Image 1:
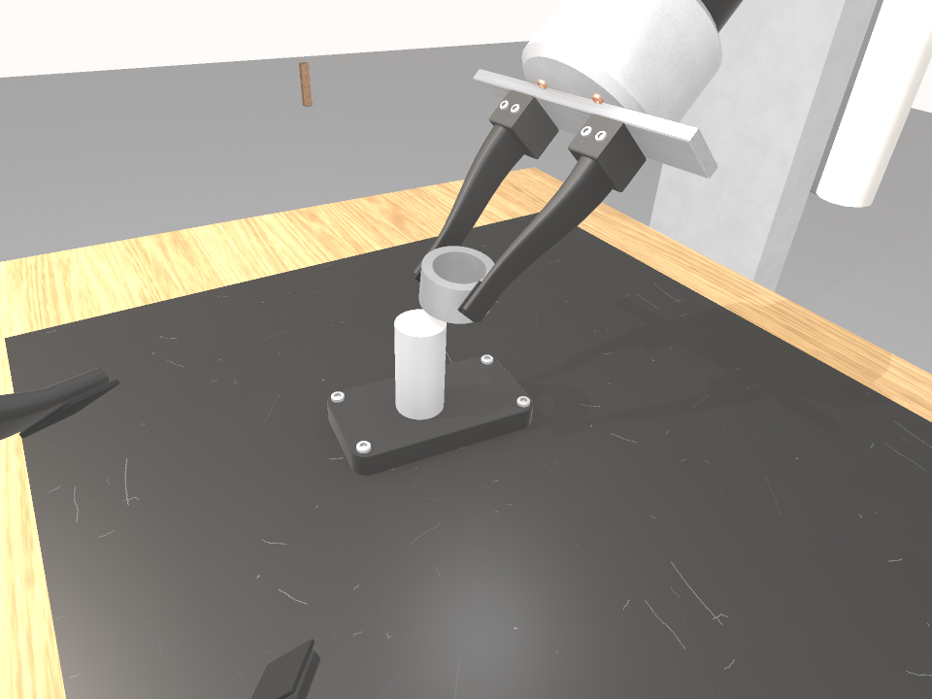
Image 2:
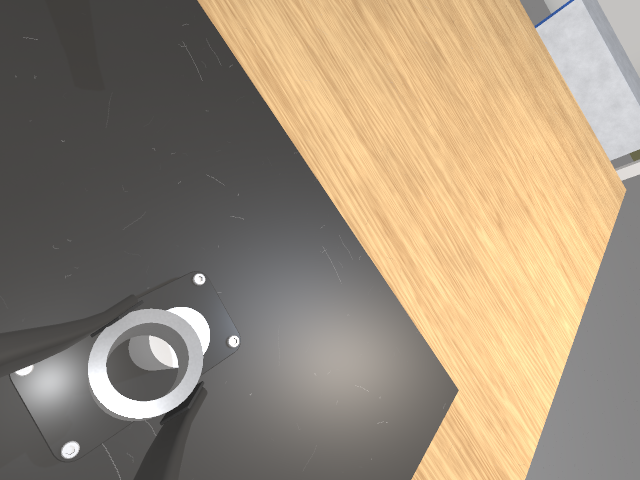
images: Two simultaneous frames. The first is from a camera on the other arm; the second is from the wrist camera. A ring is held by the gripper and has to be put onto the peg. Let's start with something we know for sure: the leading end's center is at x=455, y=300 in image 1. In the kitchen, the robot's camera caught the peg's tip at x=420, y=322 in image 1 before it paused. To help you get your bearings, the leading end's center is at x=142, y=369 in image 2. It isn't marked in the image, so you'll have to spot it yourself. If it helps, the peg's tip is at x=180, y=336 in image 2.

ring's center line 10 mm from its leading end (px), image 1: x=457, y=282
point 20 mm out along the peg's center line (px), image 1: x=420, y=282
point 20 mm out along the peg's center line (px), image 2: x=197, y=330
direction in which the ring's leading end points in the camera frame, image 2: [-0.47, 0.41, 0.79]
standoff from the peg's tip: 5.7 mm
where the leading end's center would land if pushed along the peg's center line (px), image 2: x=139, y=369
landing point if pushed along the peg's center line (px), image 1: x=454, y=311

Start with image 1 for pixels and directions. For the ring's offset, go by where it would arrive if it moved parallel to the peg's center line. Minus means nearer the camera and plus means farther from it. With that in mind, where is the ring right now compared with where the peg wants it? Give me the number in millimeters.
+9.8 mm

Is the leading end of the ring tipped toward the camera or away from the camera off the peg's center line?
away

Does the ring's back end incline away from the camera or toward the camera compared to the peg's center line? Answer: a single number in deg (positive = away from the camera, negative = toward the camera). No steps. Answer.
-8

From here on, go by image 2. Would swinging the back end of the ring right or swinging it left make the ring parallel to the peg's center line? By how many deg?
5° right

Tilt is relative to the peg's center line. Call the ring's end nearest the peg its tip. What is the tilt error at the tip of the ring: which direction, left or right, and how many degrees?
Right, 5°

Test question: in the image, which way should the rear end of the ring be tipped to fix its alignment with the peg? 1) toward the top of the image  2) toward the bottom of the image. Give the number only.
2
